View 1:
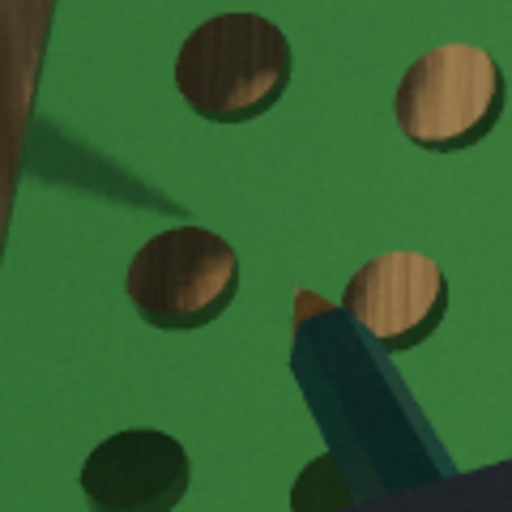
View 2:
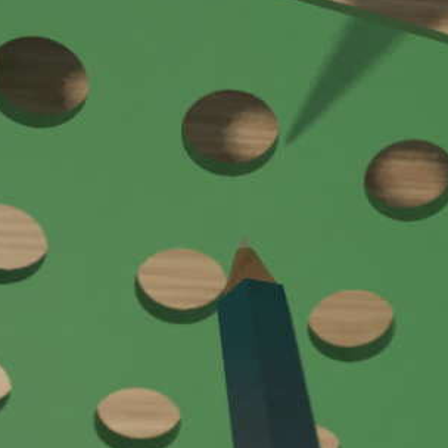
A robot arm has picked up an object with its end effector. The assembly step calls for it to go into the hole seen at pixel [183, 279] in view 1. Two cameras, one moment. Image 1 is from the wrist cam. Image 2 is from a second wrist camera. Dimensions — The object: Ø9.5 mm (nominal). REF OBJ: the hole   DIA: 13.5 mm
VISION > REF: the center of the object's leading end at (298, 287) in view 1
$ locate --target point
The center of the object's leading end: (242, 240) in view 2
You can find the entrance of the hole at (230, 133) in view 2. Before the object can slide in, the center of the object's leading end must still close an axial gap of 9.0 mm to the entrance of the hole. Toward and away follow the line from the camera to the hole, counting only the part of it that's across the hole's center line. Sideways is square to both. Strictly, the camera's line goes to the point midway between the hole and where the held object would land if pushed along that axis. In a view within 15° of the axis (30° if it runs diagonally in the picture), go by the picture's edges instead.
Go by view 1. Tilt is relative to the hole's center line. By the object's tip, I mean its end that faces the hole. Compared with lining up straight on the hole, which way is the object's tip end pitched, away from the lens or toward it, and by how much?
Away from the lens, 7.0°
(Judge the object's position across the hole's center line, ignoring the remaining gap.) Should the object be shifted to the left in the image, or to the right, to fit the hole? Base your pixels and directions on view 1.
It should be shifted to the left.
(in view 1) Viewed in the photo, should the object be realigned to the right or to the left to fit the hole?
Left
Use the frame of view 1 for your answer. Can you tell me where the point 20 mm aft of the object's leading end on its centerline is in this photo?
(339, 363)
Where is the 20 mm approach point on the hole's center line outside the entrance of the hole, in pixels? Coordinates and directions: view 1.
(220, 369)
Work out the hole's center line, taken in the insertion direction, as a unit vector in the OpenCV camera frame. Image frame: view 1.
[-0.19, -0.28, 0.94]
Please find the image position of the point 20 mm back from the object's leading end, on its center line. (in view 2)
(257, 326)
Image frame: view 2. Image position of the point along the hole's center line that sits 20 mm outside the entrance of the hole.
(224, 210)
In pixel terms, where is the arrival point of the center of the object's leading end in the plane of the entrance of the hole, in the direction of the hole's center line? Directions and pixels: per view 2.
(244, 205)
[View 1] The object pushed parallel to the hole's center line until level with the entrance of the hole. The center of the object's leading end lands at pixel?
(278, 250)
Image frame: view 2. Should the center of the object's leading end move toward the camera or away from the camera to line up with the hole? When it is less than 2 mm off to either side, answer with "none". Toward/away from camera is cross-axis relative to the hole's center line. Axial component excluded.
Toward
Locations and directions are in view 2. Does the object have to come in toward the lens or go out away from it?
in
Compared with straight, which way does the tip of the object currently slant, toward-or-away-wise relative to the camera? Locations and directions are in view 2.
Away from the camera
